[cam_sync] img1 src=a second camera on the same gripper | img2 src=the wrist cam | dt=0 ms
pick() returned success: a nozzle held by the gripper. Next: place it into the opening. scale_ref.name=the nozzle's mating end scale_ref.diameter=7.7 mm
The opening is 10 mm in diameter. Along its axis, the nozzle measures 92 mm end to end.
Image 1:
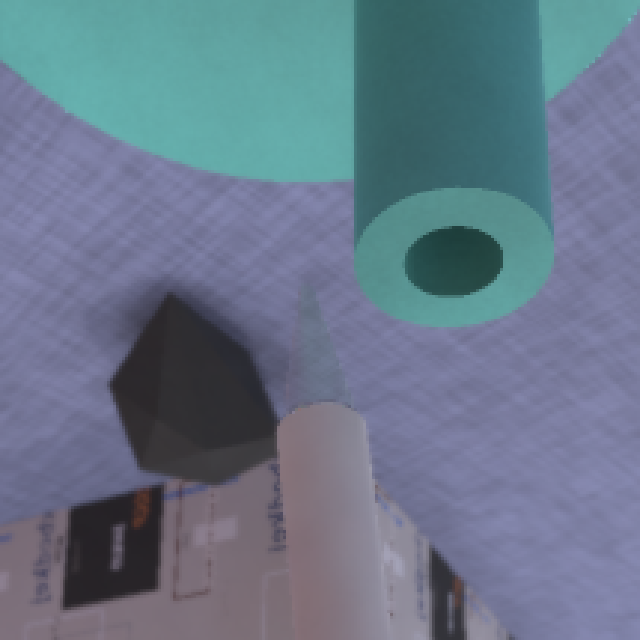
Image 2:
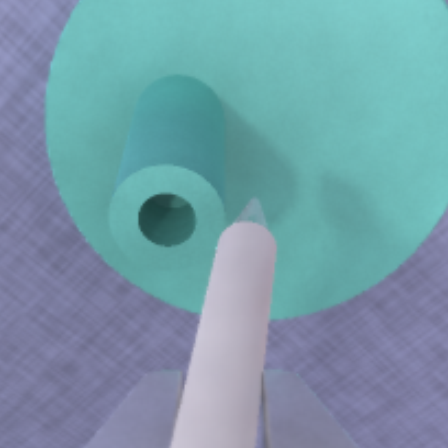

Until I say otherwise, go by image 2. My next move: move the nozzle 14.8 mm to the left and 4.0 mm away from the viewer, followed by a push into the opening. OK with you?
Not yet. Swing the nozzle's rear end 6° to the right, pivoting on its tip. Then make that move, and push it straight in.
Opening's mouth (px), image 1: (453, 263)
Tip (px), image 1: (306, 289)
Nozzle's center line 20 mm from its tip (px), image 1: (324, 458)
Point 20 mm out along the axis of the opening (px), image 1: (458, 437)
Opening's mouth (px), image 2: (167, 220)
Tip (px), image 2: (254, 201)
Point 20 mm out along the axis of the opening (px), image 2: (159, 278)
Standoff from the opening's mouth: 0.2 mm
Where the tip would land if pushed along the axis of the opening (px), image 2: (254, 201)
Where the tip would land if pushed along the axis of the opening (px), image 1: (306, 287)
